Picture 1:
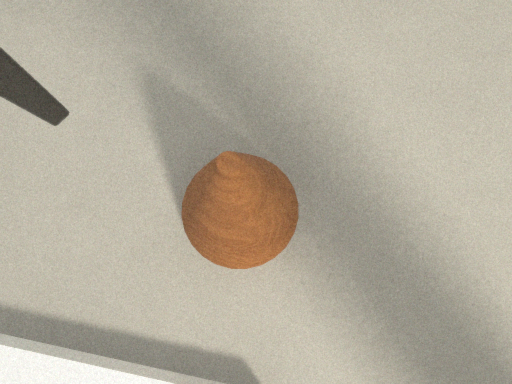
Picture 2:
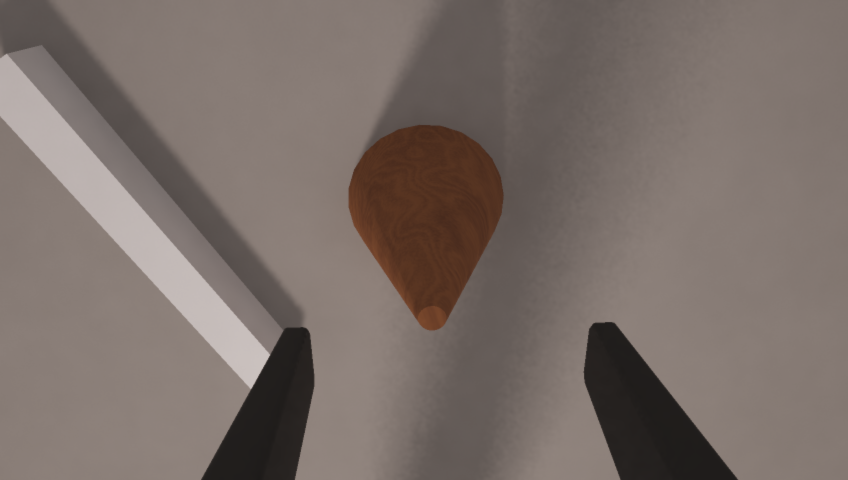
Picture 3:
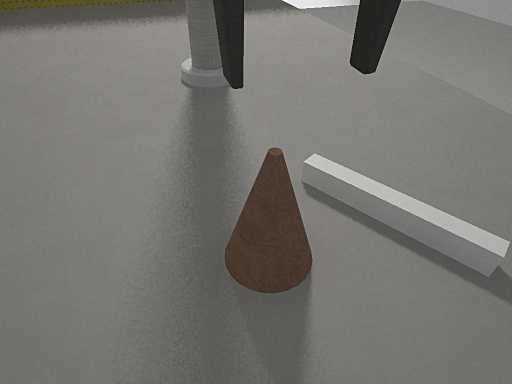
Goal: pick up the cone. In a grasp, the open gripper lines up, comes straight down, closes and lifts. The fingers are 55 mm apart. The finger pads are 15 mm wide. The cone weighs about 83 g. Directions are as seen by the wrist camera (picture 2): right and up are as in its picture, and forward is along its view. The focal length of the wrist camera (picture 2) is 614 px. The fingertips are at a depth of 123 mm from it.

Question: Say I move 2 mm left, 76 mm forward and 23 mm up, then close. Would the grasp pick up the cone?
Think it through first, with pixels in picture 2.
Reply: Open fingertips: (348, 239) and (518, 237)
Their height above the table: 75 mm
Way in: clear.
The fingers overlap it by 7 mm from their tips.
They only catch its edge, so the first finger pushes it aside.
Answer: No.
